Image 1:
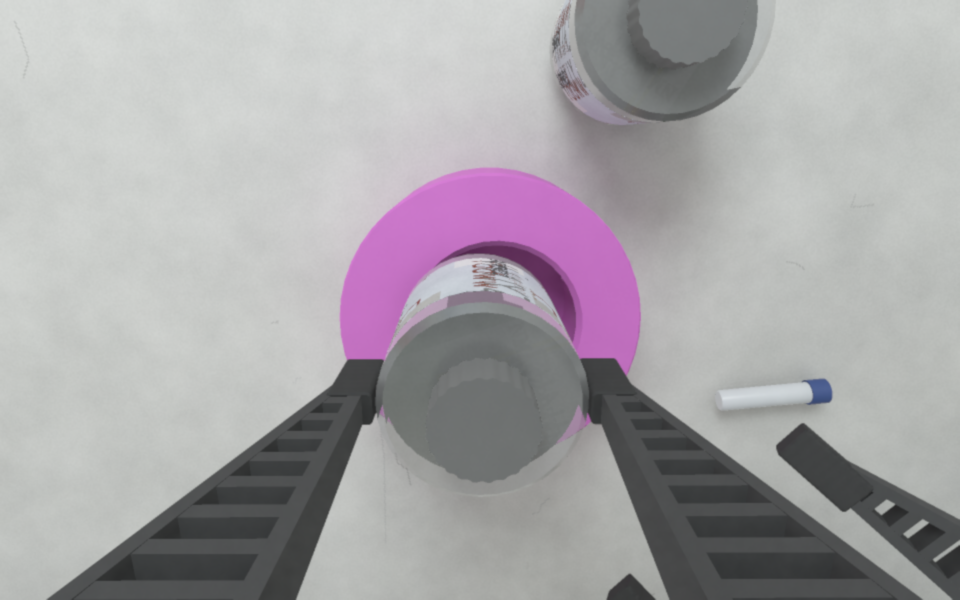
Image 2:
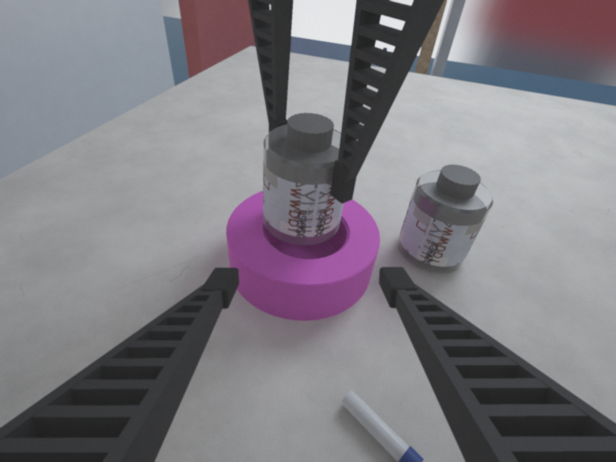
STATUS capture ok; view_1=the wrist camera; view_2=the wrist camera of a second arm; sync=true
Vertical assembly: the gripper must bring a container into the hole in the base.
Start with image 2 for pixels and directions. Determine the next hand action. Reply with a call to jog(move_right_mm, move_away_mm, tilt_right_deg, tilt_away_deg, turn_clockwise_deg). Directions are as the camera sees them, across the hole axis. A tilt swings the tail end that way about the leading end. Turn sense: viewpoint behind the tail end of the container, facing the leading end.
jog(4.2, -5.0, -1, 1, 0)
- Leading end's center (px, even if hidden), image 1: (478, 327)
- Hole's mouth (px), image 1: (496, 325)
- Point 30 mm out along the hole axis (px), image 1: (499, 356)
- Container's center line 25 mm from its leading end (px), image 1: (479, 353)
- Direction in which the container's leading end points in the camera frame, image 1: [-0.02, -0.28, 0.96]
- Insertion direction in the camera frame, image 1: [0.00, -0.28, 0.96]
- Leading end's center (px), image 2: (301, 220)
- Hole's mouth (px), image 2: (306, 228)
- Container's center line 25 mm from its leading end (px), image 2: (304, 192)
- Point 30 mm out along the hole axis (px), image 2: (309, 193)
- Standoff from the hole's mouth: 2.3 mm
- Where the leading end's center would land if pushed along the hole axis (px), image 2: (301, 223)
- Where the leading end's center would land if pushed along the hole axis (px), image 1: (478, 325)
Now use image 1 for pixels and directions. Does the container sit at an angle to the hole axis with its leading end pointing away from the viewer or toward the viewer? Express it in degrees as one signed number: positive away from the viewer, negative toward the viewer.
0
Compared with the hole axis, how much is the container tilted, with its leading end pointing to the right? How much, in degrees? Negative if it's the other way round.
-1
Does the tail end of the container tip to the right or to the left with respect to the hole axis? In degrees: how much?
Right, 1 degree
